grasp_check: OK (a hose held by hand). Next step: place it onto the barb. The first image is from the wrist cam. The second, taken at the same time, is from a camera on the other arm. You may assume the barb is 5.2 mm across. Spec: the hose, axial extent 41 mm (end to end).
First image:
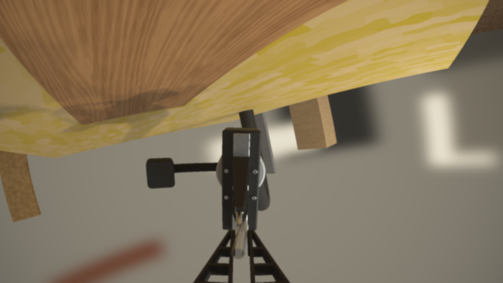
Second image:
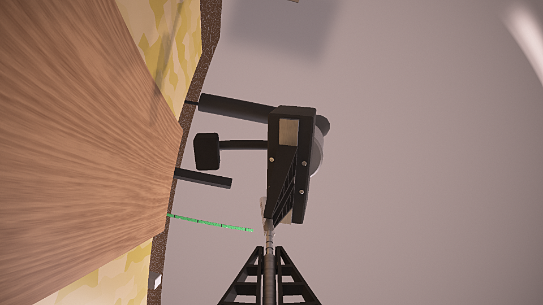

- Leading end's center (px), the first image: (243, 226)
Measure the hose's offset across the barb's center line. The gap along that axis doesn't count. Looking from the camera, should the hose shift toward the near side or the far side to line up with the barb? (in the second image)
Near side
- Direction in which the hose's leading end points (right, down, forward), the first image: [0.05, -0.02, 1.00]
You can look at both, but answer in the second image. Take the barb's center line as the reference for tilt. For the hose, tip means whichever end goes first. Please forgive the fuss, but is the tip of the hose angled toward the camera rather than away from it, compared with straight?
No
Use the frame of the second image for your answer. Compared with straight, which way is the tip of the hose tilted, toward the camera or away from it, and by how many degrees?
Away from the camera, 5°
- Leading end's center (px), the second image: (269, 235)
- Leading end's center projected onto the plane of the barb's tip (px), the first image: (243, 226)
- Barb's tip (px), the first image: (238, 225)
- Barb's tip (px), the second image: (269, 232)
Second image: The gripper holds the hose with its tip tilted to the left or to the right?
The tip is tilted to the right.
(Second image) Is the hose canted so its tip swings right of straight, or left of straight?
Right
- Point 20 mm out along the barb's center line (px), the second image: (269, 215)
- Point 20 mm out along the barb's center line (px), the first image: (238, 240)
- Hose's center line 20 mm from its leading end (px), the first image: (241, 237)
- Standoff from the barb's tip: 0.7 mm
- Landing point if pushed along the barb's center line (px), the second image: (269, 235)
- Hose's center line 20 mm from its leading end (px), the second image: (266, 216)
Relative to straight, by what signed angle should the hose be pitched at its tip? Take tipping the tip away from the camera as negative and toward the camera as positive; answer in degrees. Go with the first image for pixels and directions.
+7°
